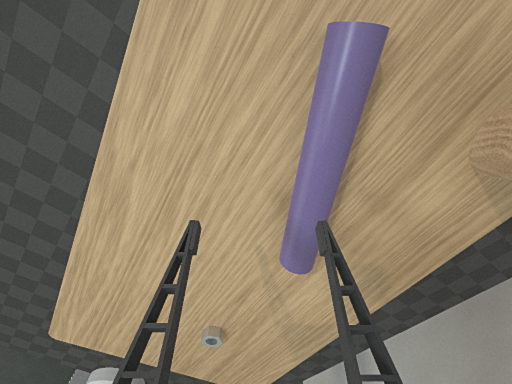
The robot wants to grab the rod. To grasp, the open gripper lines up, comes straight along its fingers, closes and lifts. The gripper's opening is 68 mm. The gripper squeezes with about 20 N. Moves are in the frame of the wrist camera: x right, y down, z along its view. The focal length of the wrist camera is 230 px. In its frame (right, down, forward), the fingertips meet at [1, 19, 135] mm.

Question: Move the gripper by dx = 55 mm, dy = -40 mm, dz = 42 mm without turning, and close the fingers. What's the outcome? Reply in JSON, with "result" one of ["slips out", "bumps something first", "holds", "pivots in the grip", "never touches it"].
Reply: {"result": "holds"}

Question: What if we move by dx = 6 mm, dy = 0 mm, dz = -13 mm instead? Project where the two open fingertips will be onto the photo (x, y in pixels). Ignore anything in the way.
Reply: [206, 227] and [334, 228]

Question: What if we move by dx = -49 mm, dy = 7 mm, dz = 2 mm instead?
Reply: [119, 235] and [232, 236]

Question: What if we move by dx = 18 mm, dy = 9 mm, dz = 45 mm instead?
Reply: [237, 227] and [324, 228]

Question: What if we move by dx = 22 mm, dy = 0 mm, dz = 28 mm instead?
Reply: [240, 218] and [336, 218]
